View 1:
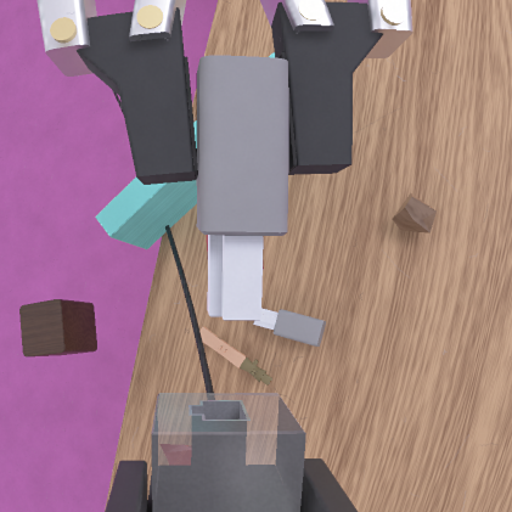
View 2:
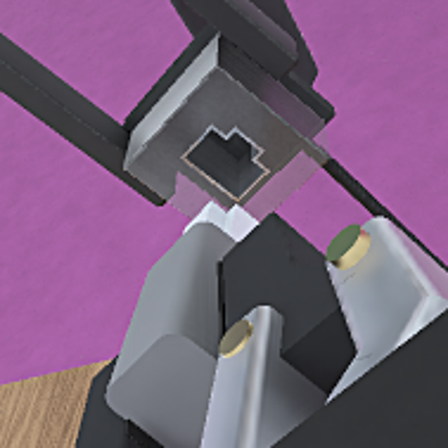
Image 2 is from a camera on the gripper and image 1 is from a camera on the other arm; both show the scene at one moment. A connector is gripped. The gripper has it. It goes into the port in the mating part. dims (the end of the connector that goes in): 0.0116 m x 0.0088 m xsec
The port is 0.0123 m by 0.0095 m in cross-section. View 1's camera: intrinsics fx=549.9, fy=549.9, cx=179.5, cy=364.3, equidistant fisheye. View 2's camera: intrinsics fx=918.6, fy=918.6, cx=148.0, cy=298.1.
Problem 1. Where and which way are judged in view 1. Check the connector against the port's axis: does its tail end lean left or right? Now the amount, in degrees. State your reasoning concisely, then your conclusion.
Leading end at [238, 314]
30 mm back along its center line: [240, 149]
If it were straight, that would be at [238, 151]
The difference has a component of 1.1 px right
At about 5.58 px/mm, that's 1.1 / 5.58 = 0.2 mm
Its tail end leans asin(0.2 / 30) = 0° that way
Final answer: 0°
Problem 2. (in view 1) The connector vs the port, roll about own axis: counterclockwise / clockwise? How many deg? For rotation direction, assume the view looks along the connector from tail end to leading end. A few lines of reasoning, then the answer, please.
Across its leading end, its midline runs from [214, 314] to [261, 314]
Matched to the port, that would run from [214, 313] to [261, 314]
So it's rolled about 1° counterclockwise
Final answer: counterclockwise, 1°
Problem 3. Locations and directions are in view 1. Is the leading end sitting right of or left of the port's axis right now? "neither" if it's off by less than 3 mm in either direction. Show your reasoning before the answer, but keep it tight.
Leading end at [238, 314], port at [223, 410]
Gap along the axis ≈ 17.4 mm
Pushed straight in, it lands at [236, 405]
Its miss has a component of 12.7 px right
Scale that way ≈ 5.34 px/mm
Offset = 12.7 / 5.34 = 2.4 mm
Final answer: neither
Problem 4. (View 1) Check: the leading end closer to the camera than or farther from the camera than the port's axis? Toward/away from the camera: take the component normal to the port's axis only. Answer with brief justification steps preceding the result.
View 1: leading end at [238, 314], port at [223, 410]
View 2: leading end at [225, 235], port at [225, 164]
Let g be the gap along the axis, d the offset away from view 1's camera, and s the offset to the right in view 1
s ≈ 2.4 mm
In view 1 it looks 17.6 mm out along the axis: 0.96 g + 0.28 d = 17.6
In view 2 it looks 0.7 mm across the axis (right is positive): 0.72 d - 0.69 s = 0.7
Solving: g = 17.4 mm, d = 3.3 mm
Final answer: farther
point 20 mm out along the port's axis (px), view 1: [225, 301]
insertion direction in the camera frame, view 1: [0.00, 0.98, 0.20]
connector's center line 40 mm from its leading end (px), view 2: [194, 380]
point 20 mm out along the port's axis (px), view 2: [222, 222]
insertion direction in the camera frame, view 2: [0.09, -0.57, 0.82]
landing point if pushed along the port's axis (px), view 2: [228, 185]
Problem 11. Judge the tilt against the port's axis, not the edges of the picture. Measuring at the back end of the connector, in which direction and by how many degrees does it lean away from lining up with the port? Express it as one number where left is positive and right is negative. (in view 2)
+5°
